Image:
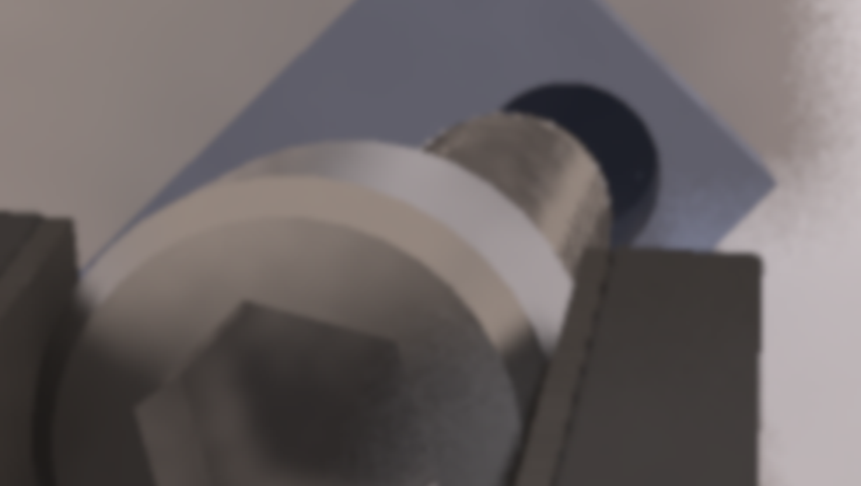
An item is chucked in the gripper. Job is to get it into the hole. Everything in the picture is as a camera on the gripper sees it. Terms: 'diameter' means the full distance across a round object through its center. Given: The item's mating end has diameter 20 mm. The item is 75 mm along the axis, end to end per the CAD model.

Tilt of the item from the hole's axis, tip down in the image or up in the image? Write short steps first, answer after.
Tip at (506, 216)
50 mm back along its center line: (384, 346)
If it were straight, that would be at (458, 296)
The difference has a component of 49.7 px down in the image
At about 14.57 px/mm, that's 49.7 / 14.57 = 3.4 mm
Its back end leans asin(3.4 / 50) = 4° that way, so its tip points up in the image
Final answer: up
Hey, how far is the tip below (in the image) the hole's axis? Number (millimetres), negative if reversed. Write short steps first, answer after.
Tip at (506, 216), hole at (566, 176)
Gap along the axis ≈ 42.4 mm
Pushed straight in, it lands at (531, 174)
Its miss has a component of 1.7 px up in the image
Scale that way ≈ 9.01 px/mm
Offset = 1.7 / 9.01 = 0.2 mm
Final answer: -0.2
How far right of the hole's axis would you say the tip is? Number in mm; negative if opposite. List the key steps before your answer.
Tip at (506, 216), hole at (566, 176)
Gap along the axis ≈ 42.4 mm
Pushed straight in, it lands at (531, 174)
Its miss has a component of 35.1 px left
Scale that way ≈ 9.08 px/mm
Offset = 35.1 / 9.08 = 3.9 mm
Final answer: -3.9
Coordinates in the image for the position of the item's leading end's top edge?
(505, 118)
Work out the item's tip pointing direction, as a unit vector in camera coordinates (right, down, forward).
[0.02, -0.07, 1.00]
